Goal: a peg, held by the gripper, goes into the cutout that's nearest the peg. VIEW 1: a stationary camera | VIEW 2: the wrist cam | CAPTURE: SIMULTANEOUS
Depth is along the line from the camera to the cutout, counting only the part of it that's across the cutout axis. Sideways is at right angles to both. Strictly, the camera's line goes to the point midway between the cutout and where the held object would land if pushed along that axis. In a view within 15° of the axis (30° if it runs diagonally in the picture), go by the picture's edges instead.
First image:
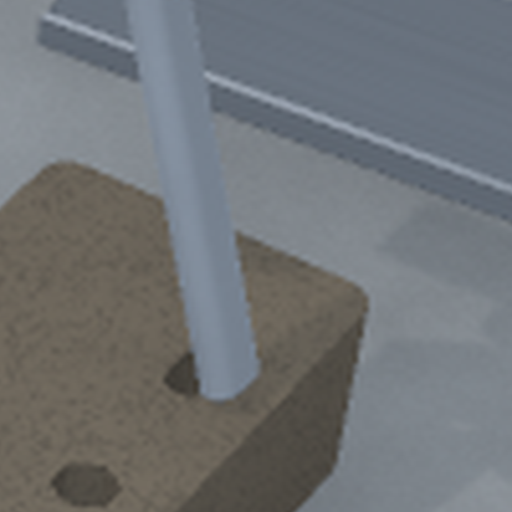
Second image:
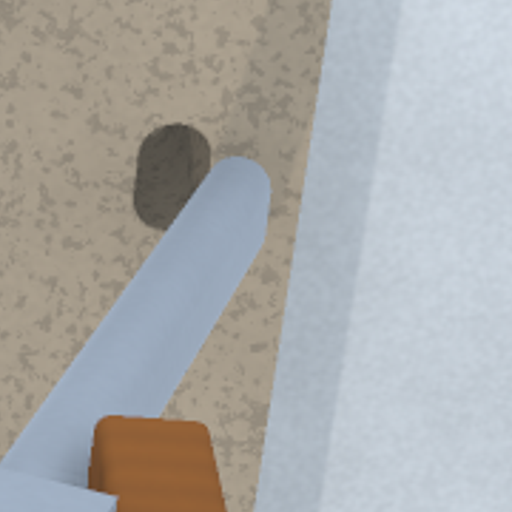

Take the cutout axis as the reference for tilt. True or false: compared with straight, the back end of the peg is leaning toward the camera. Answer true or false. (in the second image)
true

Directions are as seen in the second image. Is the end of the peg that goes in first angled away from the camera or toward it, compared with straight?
away

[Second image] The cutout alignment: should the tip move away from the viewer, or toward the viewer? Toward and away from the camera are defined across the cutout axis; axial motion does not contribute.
toward

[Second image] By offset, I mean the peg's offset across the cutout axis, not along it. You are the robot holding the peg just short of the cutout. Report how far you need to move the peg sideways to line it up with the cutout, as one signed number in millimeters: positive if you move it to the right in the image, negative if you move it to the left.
-3.5 mm

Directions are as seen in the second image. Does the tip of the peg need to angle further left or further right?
Further left

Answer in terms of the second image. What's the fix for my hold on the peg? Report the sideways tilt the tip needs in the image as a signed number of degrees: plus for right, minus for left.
-17.4°
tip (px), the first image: (231, 386)
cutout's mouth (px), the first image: (197, 371)
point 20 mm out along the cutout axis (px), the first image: (223, 220)
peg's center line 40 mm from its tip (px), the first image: (163, 31)
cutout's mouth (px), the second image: (172, 178)
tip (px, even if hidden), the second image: (237, 205)
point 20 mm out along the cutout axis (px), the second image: (219, 301)
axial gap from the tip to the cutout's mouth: 1.2 mm
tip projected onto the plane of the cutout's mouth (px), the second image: (234, 198)
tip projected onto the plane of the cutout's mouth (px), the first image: (229, 395)

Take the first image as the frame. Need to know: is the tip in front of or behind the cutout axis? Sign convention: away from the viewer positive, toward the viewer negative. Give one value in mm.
-2.9

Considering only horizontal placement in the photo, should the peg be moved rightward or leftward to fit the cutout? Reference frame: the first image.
It should be moved leftward.

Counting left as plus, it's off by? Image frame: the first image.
-3.7 mm
